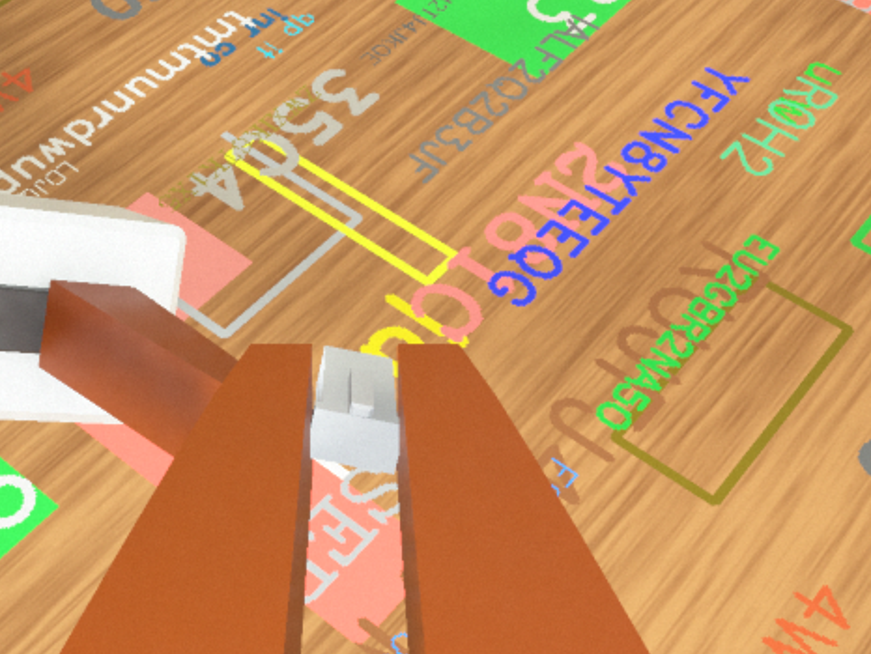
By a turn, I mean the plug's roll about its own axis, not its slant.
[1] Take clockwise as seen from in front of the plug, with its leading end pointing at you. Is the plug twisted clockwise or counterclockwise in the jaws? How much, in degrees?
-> 11.9° counterclockwise
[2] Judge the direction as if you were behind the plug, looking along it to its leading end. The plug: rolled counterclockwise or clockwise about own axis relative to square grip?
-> clockwise
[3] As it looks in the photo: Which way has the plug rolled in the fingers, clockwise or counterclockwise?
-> clockwise
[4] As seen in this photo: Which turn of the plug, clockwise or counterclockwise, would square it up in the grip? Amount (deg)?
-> 11.9° counterclockwise
